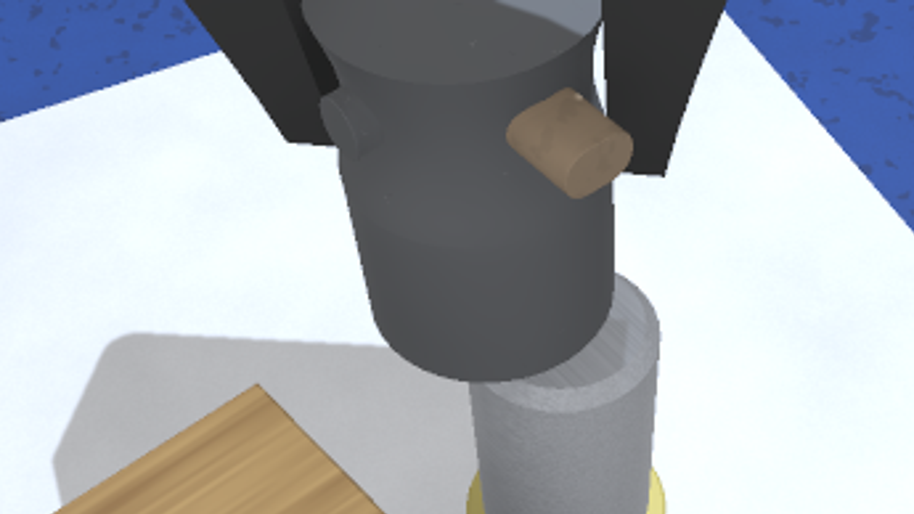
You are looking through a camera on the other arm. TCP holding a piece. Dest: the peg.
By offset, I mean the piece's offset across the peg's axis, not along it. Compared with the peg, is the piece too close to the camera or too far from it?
Too far

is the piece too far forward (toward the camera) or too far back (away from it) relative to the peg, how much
too far back, 4 mm

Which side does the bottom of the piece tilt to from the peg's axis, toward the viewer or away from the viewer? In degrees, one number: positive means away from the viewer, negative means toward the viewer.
-2

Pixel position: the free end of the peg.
(561, 322)

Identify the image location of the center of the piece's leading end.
(492, 290)

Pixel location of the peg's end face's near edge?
(566, 388)

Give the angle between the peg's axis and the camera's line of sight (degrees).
42

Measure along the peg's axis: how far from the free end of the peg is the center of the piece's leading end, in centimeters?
0.2 cm

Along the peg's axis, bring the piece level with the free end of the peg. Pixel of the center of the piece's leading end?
(493, 300)

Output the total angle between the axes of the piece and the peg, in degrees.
2
